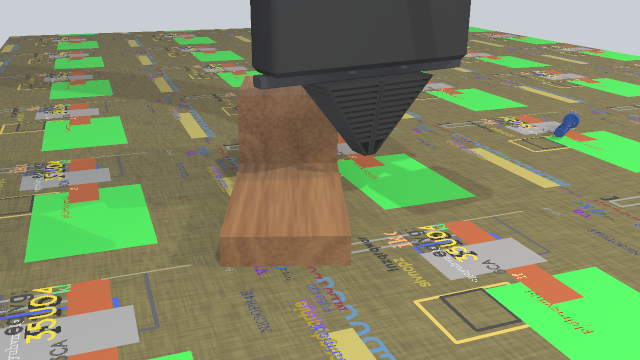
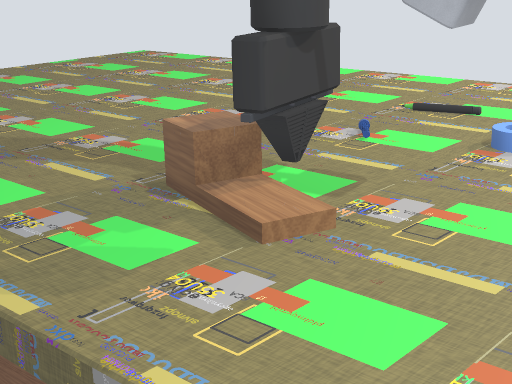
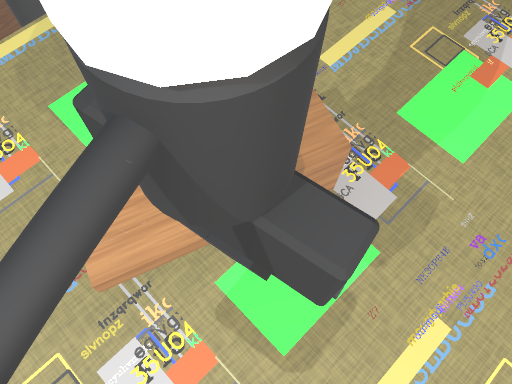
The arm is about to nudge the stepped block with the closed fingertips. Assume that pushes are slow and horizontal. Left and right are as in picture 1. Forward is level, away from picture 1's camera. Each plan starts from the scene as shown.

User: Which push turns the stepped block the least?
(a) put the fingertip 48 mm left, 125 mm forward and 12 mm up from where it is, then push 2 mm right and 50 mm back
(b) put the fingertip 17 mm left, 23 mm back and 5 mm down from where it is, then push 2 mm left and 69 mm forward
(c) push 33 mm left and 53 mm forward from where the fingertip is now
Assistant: (a)

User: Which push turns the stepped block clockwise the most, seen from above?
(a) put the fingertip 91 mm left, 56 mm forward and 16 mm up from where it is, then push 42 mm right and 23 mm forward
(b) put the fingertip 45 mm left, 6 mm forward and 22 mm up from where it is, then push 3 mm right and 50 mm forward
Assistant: (a)
